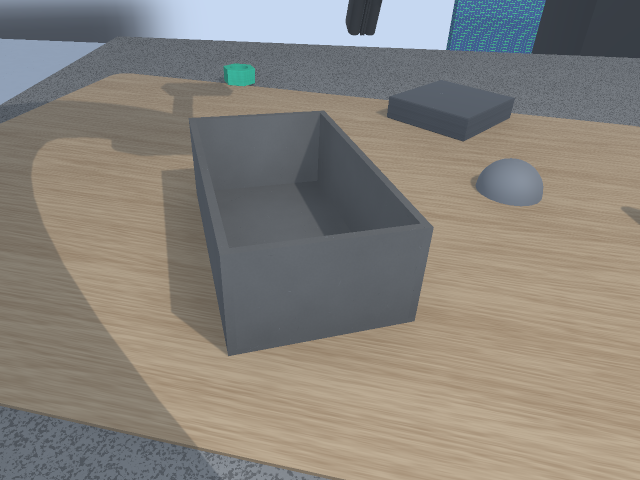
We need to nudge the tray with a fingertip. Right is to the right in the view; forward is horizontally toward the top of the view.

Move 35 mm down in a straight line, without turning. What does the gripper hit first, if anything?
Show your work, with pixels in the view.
Path of the gripper's tip: [359, 27] to [354, 88]
Height above the table: 109 mm to 75 mm
Nothing is in the way.
Answer: Nothing
